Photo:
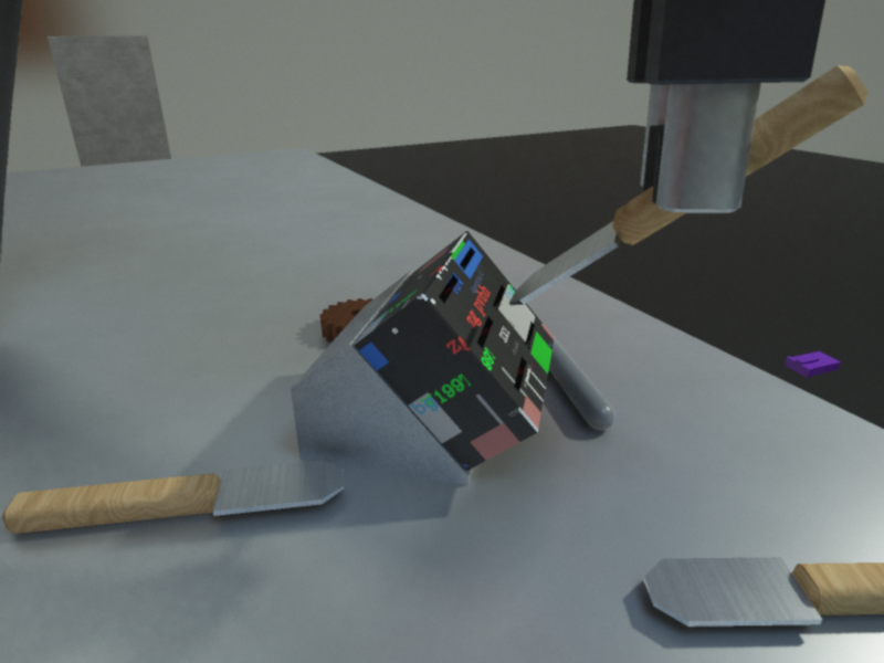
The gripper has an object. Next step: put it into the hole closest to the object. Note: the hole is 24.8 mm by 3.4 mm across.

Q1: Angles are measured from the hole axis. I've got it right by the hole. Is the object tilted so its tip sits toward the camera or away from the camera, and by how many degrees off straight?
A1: Tip away from the camera, 8.1°

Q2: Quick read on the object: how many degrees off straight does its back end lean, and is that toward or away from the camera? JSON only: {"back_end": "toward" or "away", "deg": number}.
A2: {"back_end": "toward", "deg": 8.1}

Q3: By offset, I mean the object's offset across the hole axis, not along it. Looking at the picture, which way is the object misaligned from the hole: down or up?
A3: Up

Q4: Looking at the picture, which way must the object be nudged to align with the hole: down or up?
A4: Down

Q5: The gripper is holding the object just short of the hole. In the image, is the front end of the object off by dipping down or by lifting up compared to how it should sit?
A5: up
